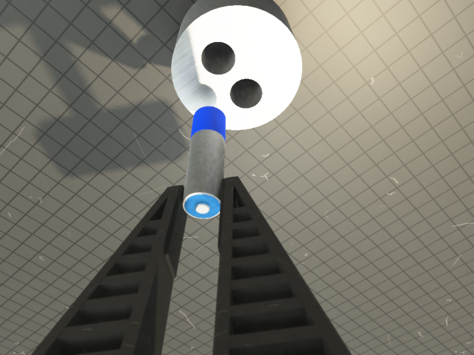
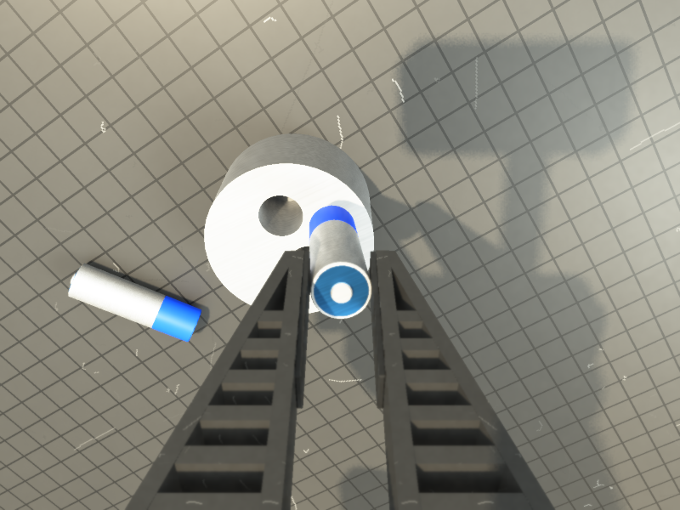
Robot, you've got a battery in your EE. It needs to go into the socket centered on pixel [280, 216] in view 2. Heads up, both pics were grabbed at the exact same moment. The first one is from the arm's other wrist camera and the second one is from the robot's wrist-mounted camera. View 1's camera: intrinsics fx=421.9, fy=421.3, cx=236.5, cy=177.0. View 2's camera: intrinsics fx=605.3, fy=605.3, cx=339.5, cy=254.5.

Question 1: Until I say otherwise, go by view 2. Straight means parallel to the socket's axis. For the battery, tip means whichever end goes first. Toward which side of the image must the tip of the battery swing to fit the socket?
Right
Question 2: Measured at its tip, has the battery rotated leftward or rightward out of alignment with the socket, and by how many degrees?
Leftward, 2°
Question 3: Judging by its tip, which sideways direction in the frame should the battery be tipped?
Right
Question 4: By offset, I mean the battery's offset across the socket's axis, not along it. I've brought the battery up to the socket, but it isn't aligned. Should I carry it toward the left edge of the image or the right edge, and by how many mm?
The left edge, 17 mm
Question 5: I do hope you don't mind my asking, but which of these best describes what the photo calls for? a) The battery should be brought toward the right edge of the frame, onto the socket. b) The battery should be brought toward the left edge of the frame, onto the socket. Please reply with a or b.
b
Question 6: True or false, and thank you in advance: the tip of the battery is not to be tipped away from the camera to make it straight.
True
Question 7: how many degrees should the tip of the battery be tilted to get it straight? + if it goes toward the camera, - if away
+9°
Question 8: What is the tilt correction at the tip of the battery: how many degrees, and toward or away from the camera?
9° toward the camera
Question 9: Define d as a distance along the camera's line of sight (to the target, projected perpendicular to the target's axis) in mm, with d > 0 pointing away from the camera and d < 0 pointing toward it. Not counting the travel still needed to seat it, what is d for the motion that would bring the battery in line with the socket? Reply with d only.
5
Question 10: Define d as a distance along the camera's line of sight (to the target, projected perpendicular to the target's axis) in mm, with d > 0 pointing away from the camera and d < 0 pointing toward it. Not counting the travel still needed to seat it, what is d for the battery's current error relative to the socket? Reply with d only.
-5
